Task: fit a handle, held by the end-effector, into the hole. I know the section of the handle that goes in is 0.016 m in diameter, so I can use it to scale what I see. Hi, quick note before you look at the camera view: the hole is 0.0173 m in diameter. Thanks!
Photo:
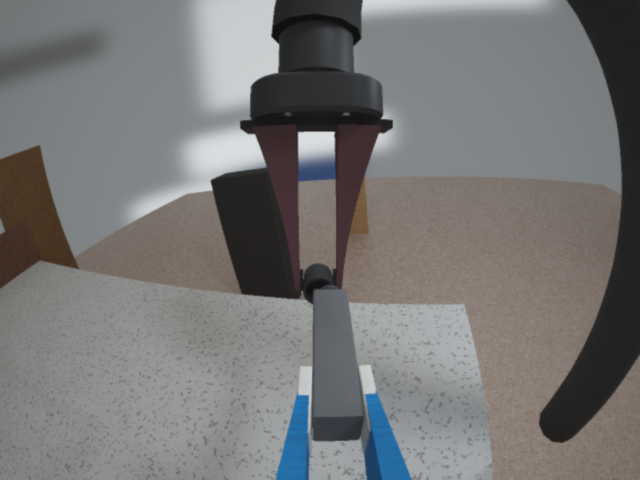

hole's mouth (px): [318, 292]
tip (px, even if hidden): [329, 295]
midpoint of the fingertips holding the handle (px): [334, 380]
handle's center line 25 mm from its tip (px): [330, 316]
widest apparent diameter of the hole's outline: 26 px
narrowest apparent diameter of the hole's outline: 22 px
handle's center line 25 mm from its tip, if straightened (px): [331, 316]
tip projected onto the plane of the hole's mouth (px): [329, 294]
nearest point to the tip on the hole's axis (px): [318, 292]
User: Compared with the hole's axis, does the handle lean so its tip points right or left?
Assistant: right
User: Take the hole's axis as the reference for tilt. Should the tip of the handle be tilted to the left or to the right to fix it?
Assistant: The tip should be tilted to the left.
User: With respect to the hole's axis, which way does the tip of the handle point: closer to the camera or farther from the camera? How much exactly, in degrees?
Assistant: 1.0° farther
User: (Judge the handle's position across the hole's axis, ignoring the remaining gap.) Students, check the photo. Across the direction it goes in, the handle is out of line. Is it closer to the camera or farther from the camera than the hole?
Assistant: Farther
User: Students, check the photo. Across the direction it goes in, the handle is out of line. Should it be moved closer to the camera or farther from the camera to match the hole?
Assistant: Closer
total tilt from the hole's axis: 1.9°
